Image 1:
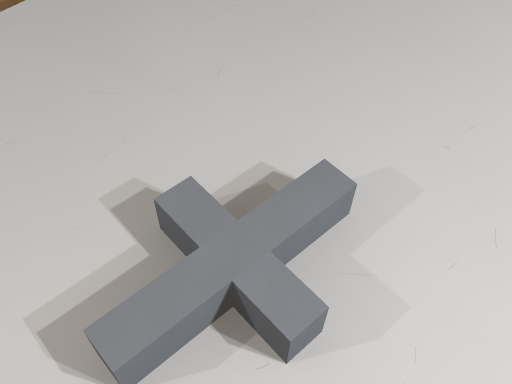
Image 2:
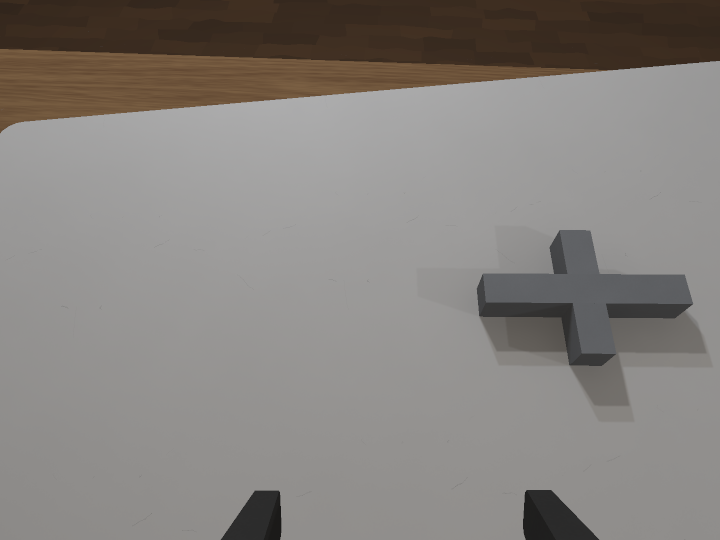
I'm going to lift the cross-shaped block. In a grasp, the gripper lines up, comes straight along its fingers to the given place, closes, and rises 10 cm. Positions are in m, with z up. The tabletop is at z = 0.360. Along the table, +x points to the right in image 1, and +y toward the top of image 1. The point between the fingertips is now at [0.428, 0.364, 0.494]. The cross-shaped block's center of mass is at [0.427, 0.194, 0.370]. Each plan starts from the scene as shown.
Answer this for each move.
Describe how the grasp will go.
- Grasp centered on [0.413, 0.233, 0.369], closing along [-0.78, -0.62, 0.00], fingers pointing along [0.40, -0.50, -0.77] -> It's held firmly, and lifts cleanly.
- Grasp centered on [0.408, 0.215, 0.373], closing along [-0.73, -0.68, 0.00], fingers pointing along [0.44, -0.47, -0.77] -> It's held firmly, and lifts cleanly.
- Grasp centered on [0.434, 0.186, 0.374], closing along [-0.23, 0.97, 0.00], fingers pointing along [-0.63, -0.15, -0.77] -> It's held firmly, and lifts cleanly.
